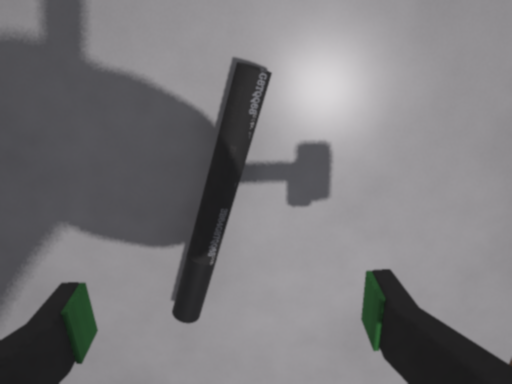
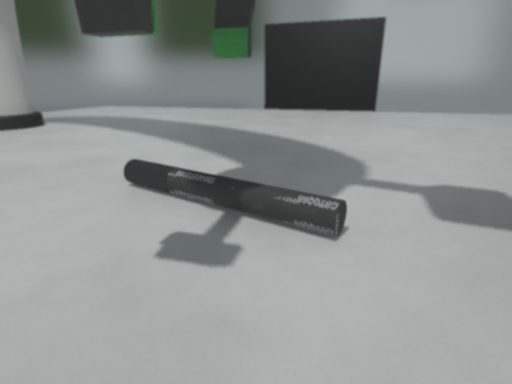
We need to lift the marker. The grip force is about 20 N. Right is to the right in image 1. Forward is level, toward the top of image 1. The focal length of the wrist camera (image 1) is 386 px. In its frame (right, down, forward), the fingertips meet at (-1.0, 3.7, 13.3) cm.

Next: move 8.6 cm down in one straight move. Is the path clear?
No

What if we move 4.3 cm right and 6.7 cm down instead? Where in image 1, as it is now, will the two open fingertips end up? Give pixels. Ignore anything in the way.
(226, 215) and (410, 208)

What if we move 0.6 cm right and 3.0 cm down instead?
(132, 258) and (356, 249)

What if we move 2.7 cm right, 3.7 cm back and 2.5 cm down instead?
(187, 335) and (397, 326)

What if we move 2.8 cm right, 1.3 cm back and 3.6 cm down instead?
(190, 274) and (400, 266)
